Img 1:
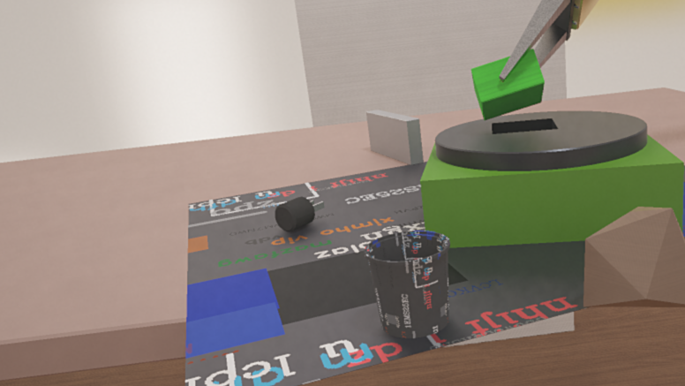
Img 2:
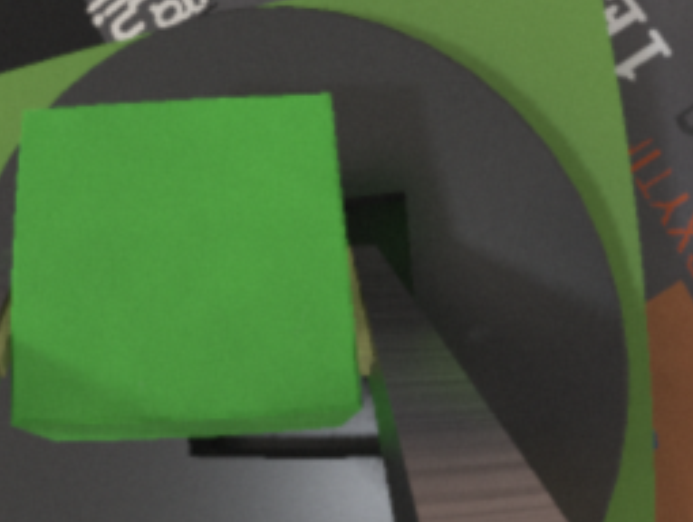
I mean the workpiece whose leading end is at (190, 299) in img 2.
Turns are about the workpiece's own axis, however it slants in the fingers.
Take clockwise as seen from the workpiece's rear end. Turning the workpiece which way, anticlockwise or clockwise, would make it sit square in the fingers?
clockwise
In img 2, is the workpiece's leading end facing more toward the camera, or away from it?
away
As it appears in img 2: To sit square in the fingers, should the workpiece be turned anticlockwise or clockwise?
clockwise
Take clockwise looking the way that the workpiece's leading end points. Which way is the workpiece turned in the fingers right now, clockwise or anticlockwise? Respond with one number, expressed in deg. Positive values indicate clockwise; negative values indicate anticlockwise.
-2.6
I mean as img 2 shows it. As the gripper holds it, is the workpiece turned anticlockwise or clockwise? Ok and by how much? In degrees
anticlockwise, 2.6°
